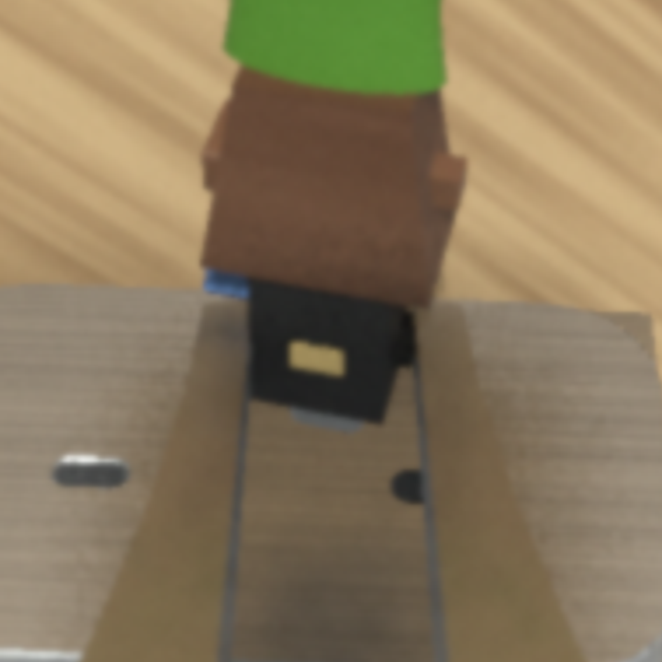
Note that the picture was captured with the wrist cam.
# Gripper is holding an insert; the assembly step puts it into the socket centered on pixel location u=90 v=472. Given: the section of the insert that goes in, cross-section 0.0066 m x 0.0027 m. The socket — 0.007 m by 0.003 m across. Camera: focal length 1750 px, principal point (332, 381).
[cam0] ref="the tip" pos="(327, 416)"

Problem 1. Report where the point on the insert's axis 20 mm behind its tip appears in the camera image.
(330, 250)

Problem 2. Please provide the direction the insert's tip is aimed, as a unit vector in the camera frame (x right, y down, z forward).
[-0.01, 0.66, 0.75]

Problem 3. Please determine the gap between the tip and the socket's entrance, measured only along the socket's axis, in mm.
11.7

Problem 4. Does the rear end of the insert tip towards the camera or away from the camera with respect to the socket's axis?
towards

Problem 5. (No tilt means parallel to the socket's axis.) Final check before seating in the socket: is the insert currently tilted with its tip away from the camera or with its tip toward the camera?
It is tilted with its tip 2.5° away from the camera.

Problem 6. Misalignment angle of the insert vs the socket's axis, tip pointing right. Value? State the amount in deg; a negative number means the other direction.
-0.5

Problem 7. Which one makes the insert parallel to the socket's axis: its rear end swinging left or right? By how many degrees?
0.5° left

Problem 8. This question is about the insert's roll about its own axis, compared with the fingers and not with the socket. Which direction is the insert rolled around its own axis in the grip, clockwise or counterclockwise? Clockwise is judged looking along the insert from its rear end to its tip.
clockwise

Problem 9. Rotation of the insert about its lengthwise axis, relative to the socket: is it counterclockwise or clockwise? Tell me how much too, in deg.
10.3° clockwise

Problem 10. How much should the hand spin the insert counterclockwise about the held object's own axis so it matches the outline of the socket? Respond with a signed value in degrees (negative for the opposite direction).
+10.3

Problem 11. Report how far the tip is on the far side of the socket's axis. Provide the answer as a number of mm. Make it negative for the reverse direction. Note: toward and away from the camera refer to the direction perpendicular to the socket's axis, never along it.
-6.1

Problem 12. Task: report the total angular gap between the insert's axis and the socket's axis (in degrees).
2.6
